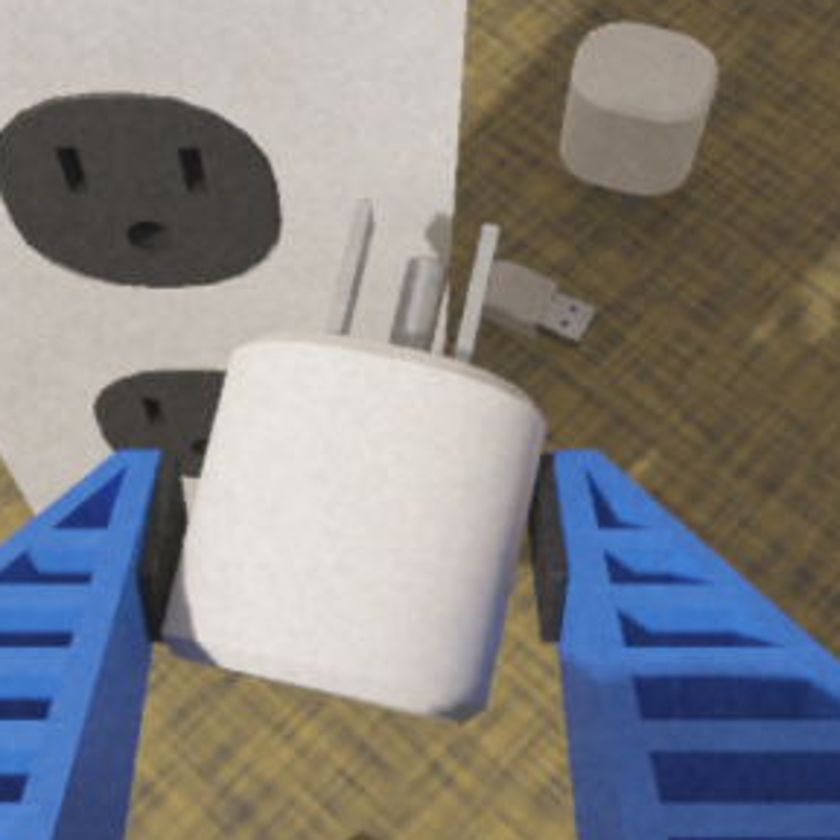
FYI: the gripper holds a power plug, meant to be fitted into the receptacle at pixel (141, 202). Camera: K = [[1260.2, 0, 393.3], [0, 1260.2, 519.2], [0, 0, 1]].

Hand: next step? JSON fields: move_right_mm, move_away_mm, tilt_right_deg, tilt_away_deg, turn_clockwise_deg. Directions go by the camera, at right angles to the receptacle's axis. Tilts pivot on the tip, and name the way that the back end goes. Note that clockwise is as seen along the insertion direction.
{"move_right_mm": -30.7, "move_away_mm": 7.2, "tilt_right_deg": 11, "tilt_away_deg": -18, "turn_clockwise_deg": 0}
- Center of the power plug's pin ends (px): [428, 242]
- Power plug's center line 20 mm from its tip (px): [386, 424]
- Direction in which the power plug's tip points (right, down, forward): [0.22, -0.96, 0.16]
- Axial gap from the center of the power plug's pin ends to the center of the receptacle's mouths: 8.3 mm
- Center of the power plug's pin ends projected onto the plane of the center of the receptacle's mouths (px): [427, 179]
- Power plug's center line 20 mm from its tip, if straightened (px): [431, 408]
